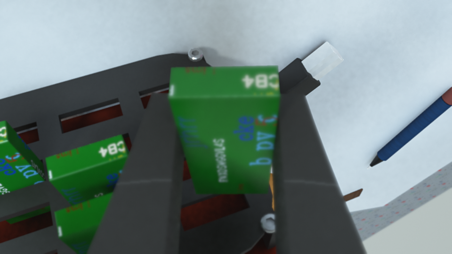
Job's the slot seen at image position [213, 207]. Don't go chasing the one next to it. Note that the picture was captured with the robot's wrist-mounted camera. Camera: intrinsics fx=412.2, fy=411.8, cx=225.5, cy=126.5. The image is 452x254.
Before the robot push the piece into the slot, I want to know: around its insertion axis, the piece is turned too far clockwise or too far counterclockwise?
Too far clockwise
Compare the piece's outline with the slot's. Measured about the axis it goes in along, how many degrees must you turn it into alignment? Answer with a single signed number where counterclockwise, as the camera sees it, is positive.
+21 degrees
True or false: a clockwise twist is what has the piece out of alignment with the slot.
True
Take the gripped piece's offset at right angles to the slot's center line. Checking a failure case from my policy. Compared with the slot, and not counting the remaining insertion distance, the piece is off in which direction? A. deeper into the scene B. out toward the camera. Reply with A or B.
A
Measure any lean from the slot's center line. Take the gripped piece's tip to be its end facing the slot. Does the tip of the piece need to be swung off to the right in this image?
No.
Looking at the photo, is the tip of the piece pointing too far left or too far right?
It's pointing too far right.
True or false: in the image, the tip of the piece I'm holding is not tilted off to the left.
True
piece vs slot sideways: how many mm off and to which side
5.7 mm, right
